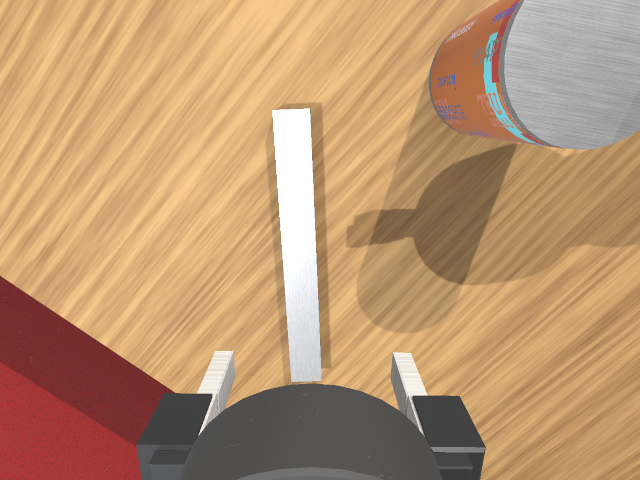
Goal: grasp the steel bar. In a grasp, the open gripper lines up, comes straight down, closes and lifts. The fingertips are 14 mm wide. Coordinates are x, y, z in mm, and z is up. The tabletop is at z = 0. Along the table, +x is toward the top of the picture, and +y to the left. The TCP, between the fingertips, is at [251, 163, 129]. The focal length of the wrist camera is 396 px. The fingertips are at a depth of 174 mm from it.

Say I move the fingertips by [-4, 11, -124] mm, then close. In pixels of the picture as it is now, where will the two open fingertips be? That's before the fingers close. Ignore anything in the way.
[253, 267] and [346, 269]

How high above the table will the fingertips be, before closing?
6 mm

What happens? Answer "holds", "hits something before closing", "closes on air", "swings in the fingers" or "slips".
holds

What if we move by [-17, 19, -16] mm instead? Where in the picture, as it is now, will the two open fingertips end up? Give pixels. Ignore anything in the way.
[203, 374] and [344, 375]

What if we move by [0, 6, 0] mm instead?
[220, 363] and [377, 365]
